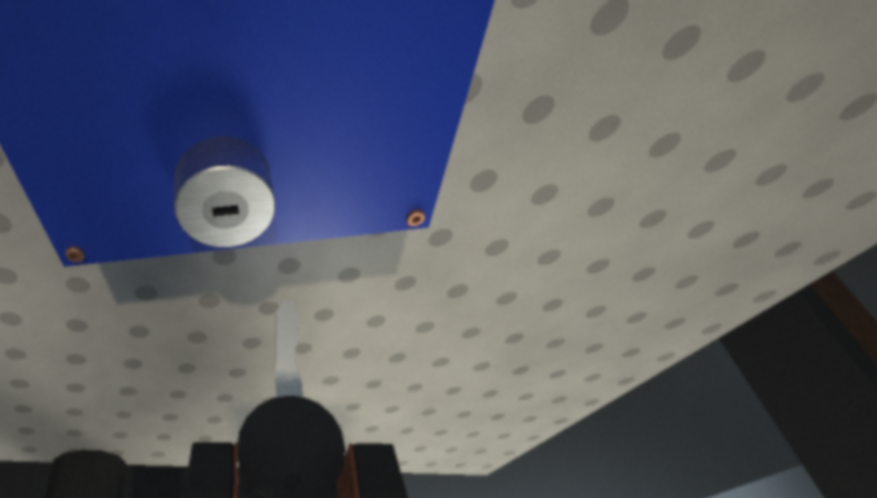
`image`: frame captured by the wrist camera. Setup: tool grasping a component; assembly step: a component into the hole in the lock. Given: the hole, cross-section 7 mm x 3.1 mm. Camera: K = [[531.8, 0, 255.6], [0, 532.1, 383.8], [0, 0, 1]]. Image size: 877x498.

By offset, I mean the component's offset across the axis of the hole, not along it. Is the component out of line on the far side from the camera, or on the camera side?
On the far side from the camera, 7 mm.

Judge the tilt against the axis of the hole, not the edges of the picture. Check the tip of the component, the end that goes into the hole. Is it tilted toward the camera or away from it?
Toward the camera

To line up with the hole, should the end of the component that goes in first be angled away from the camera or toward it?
away

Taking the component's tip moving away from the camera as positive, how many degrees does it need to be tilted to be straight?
16°

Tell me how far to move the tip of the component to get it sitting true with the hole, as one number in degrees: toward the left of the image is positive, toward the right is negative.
6°

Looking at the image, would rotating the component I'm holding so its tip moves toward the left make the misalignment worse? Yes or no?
No

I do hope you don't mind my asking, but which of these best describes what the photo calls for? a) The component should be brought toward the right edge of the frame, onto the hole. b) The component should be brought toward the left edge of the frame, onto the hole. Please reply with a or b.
b

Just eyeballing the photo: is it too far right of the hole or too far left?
It's too far right.
